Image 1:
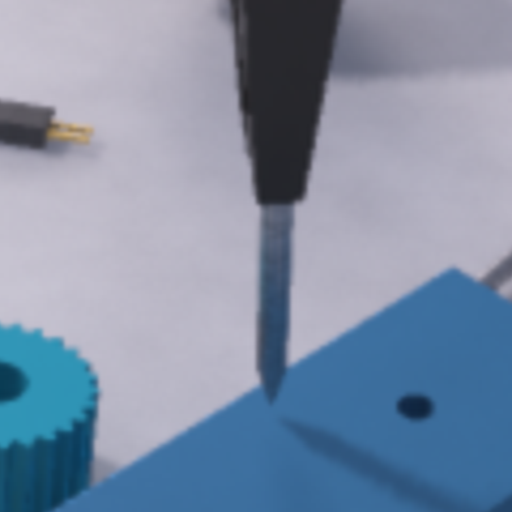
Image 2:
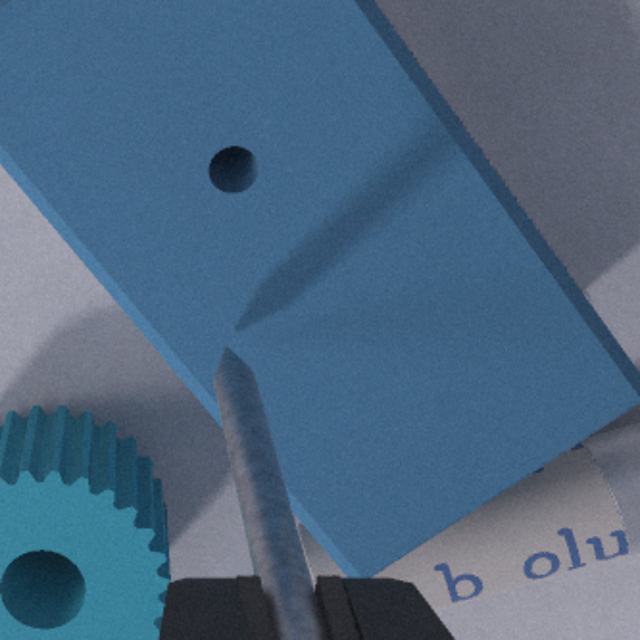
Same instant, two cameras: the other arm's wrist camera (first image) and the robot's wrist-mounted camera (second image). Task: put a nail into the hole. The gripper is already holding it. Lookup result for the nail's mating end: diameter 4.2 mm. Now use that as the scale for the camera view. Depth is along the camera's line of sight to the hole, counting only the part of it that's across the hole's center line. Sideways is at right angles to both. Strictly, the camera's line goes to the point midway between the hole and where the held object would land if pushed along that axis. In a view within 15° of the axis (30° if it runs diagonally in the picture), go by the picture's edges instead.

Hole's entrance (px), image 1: (415,407)
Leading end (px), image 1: (270,403)
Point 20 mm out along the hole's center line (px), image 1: (431,287)
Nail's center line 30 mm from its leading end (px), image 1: (276,213)
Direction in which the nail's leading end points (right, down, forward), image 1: [0.08, 0.68, 0.73]
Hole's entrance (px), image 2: (233,169)
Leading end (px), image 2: (226,349)
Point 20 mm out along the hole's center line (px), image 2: (271,251)
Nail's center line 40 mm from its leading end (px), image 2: (294,625)
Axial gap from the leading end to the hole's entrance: 2 mm
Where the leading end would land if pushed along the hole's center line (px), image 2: (224,341)
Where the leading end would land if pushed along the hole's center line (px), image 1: (270,413)
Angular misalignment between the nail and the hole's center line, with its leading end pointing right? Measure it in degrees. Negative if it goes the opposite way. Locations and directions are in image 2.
+2
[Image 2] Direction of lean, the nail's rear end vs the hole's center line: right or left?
Left
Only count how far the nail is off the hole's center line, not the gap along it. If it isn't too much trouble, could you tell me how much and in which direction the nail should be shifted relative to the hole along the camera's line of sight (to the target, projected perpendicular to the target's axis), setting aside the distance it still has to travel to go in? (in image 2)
18 mm toward the camera
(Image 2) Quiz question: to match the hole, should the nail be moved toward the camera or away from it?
Toward it
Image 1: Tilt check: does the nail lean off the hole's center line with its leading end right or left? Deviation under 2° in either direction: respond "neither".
neither
